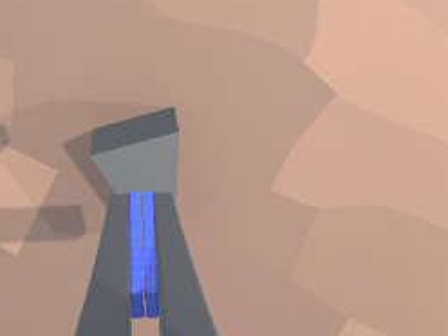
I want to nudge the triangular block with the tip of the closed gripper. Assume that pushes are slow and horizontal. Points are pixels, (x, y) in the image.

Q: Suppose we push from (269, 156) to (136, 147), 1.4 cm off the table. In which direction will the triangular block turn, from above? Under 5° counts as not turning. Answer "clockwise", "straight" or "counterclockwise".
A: counterclockwise
